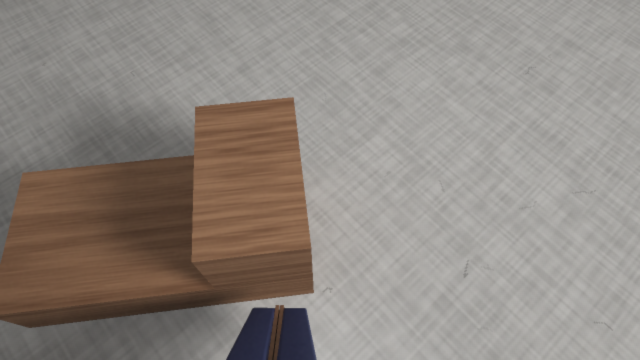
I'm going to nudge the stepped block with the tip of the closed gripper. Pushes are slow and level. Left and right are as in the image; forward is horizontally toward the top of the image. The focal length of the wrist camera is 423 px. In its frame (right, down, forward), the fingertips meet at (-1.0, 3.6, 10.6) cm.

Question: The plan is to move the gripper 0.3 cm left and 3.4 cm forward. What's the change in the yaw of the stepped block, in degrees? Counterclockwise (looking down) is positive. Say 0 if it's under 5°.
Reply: 26
